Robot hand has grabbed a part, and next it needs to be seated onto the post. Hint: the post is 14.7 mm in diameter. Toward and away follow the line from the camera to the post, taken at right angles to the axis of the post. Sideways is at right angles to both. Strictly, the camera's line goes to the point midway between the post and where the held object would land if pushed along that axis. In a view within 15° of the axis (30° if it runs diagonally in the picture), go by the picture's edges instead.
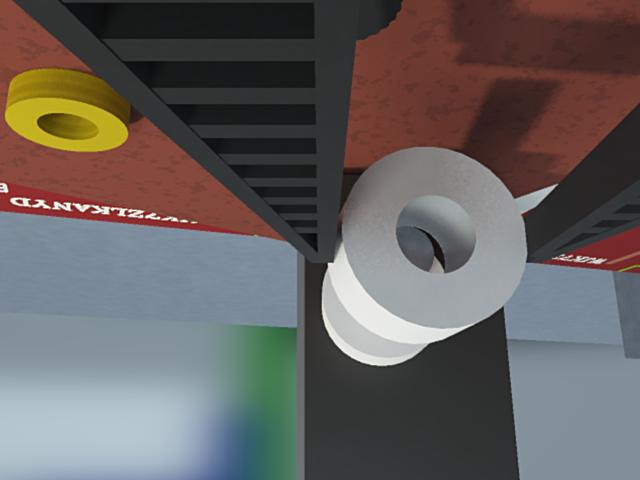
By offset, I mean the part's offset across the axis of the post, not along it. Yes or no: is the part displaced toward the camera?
Yes
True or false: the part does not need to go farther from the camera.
False
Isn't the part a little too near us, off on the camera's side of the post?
Yes
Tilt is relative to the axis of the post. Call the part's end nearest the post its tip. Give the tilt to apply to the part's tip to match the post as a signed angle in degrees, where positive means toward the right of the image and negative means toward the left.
+7°
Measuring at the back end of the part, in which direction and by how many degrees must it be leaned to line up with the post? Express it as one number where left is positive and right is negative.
+7°
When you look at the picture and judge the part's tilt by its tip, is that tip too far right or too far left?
The tip is too far left.
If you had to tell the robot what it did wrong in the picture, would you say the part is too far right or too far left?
I'd say it's too far right.
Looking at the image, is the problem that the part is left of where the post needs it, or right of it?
It's right of it.
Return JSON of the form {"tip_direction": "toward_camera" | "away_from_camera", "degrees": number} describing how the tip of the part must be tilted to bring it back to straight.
{"tip_direction": "away_from_camera", "degrees": 4}
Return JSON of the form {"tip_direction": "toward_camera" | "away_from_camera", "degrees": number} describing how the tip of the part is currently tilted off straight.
{"tip_direction": "toward_camera", "degrees": 4}
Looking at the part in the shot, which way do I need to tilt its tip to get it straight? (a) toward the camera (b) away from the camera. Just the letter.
b
